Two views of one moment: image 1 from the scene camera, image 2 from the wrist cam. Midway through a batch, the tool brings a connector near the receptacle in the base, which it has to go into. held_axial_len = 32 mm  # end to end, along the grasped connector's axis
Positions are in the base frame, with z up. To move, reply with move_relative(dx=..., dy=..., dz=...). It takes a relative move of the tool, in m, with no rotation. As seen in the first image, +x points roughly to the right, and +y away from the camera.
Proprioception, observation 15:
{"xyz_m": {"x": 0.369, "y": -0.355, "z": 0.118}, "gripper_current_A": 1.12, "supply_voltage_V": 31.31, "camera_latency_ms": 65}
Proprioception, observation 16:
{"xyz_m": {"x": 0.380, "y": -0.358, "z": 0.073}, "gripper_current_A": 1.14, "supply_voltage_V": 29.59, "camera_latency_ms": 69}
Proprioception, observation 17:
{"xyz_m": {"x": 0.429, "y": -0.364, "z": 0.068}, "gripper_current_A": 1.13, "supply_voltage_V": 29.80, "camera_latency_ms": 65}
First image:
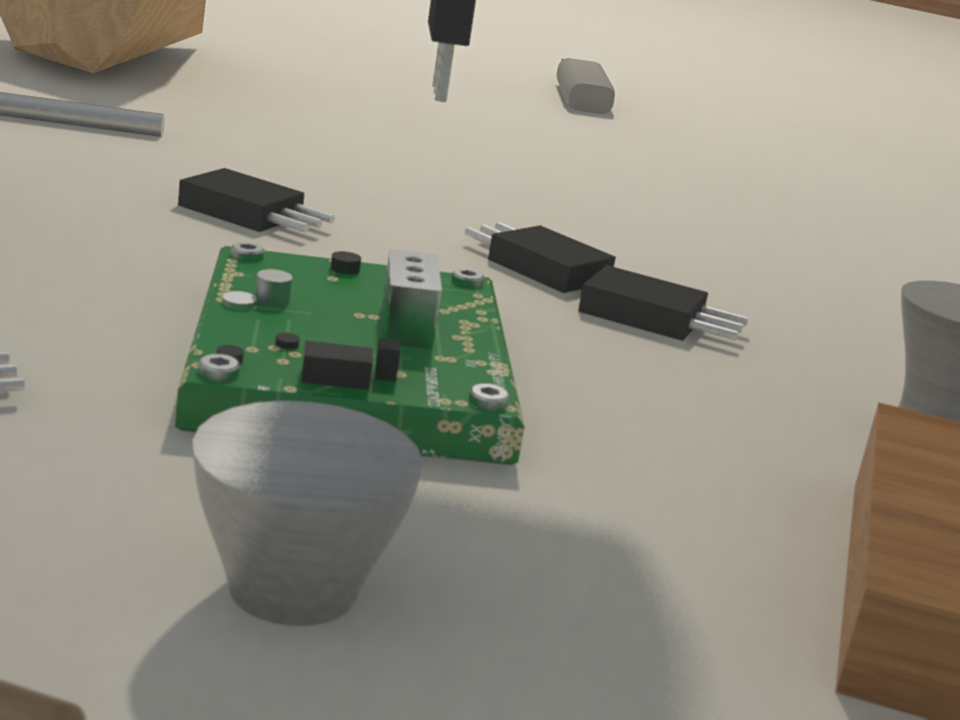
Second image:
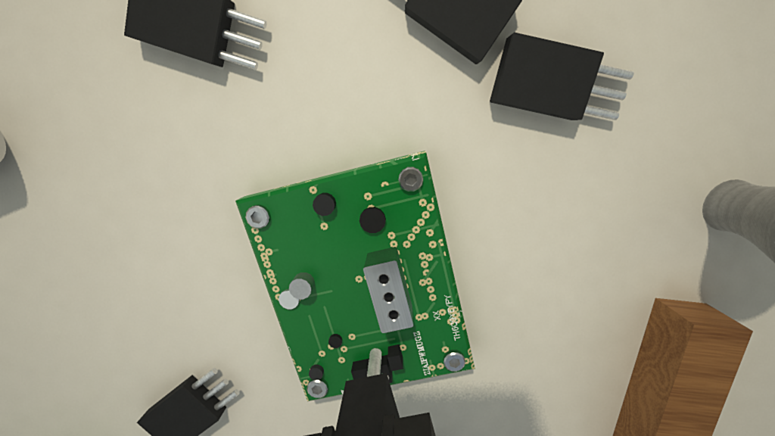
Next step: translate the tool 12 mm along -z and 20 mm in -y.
move_relative(dx=0.000, dy=-0.020, dz=-0.012)
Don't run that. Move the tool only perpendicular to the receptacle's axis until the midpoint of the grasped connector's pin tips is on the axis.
move_relative(dx=0.000, dy=0.000, dz=0.000)
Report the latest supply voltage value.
29.80 V
